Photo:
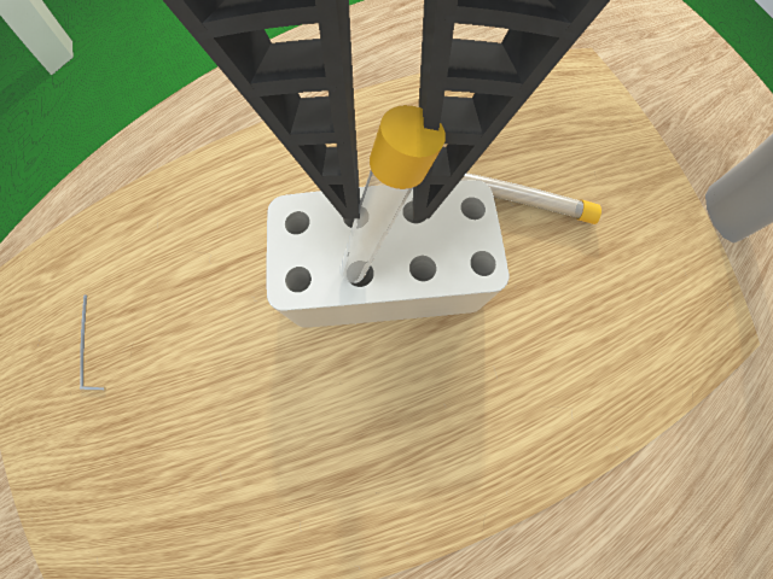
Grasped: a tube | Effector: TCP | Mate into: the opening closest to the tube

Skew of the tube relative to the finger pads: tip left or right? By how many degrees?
left, 12 degrees
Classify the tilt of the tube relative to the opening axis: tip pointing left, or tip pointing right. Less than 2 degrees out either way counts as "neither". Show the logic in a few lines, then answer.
Tip at (352, 270)
50 mm back along its center line: (370, 229)
If it were straight, that would be at (340, 228)
The difference has a component of 28.6 px right
At about 2.85 px/mm, that's 28.6 / 2.85 = 10.0 mm
Its tail end leans asin(10.0 / 50) = 12° that way, so its tip points left
Answer: left
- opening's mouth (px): (360, 273)
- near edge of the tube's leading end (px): (355, 282)
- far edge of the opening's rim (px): (356, 261)
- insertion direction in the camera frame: [0.00, 0.25, 0.97]
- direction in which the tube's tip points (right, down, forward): [-0.21, 0.25, 0.95]
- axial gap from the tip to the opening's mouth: 2.4 mm
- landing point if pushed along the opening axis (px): (352, 272)
